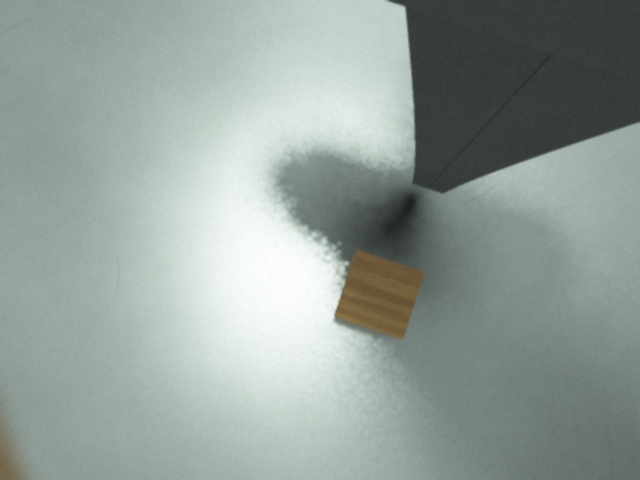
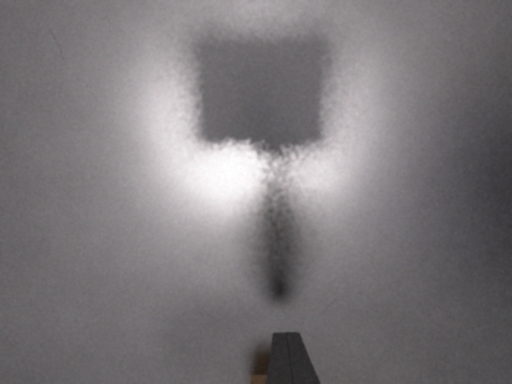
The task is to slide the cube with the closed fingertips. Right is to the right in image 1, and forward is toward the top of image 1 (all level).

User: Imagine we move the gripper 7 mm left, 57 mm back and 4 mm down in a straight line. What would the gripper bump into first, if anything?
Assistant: The cube
